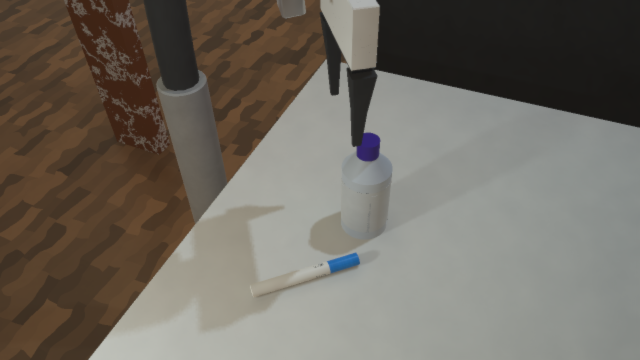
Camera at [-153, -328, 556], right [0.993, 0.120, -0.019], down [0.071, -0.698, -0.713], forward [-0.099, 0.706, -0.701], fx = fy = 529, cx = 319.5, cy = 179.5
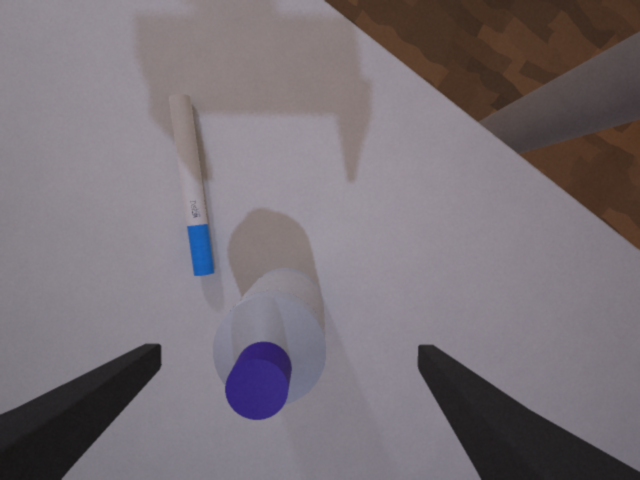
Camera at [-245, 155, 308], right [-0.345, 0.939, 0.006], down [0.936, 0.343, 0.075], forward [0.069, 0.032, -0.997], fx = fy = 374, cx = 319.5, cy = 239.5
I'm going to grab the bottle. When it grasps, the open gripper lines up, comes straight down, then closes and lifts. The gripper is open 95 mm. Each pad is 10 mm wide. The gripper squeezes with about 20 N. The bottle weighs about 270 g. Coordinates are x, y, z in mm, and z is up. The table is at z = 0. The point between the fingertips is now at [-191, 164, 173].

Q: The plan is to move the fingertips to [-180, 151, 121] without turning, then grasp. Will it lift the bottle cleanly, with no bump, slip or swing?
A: No.

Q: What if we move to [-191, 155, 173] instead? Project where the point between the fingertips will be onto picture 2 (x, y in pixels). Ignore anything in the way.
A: [268, 348]

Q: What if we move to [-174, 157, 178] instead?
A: [253, 398]

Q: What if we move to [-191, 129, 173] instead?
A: [200, 324]
